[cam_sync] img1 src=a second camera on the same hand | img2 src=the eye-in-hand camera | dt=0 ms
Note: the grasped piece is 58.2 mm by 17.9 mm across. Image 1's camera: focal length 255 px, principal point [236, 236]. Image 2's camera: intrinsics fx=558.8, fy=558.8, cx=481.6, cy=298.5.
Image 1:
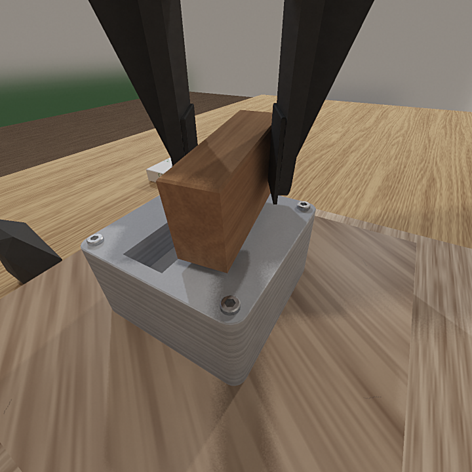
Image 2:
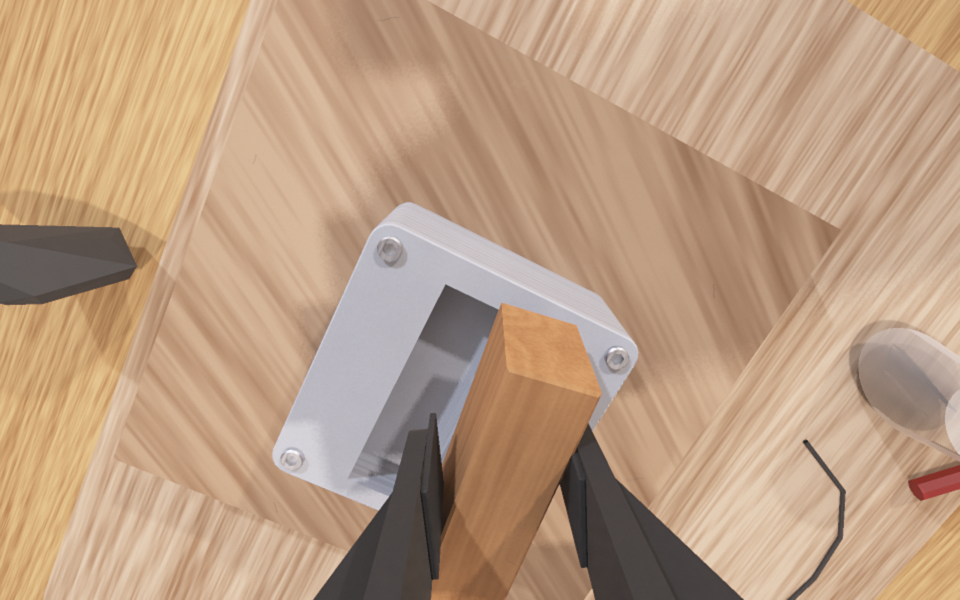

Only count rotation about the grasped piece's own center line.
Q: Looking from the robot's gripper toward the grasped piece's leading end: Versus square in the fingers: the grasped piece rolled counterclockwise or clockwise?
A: clockwise
